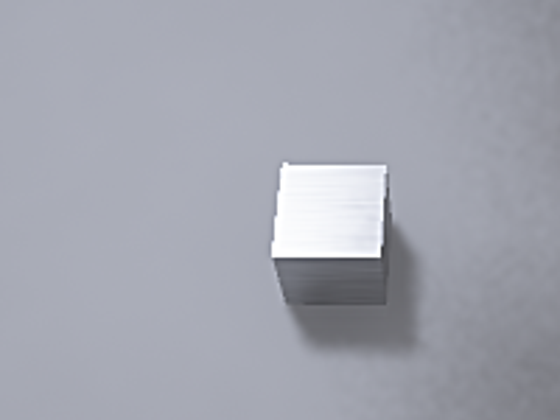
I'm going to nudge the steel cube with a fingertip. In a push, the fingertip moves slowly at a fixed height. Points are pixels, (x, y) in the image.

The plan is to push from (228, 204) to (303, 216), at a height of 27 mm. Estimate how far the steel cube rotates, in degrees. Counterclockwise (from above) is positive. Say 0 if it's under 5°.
0
